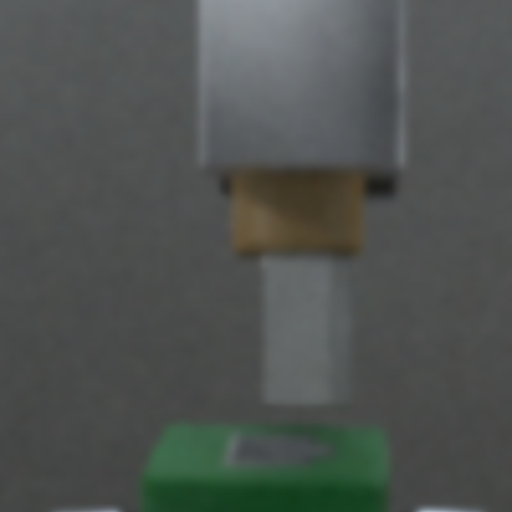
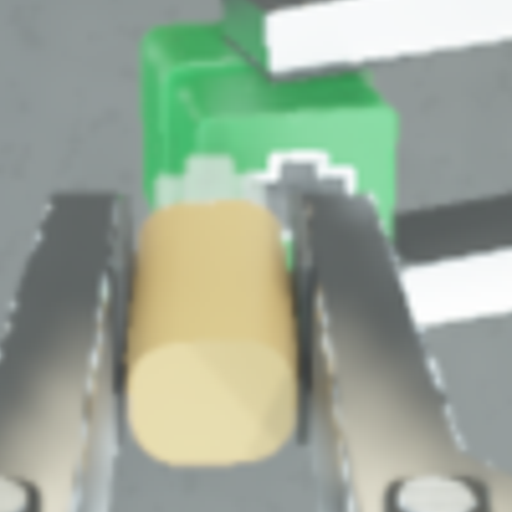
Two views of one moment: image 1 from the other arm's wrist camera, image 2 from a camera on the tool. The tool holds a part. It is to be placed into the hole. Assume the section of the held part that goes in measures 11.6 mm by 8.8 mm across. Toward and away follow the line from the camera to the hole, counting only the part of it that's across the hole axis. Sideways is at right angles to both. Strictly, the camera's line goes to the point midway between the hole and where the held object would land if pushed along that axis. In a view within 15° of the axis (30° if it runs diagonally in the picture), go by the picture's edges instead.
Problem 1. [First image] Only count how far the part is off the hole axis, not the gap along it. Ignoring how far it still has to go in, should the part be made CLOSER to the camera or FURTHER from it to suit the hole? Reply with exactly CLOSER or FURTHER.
CLOSER

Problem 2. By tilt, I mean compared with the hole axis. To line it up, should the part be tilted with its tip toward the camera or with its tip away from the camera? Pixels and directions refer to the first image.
Tilt it 10.7° with its tip away from the camera.

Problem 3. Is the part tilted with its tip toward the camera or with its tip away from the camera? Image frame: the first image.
It's tilted 10.7° with its tip toward the camera.

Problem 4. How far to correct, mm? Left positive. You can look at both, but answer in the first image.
2 mm
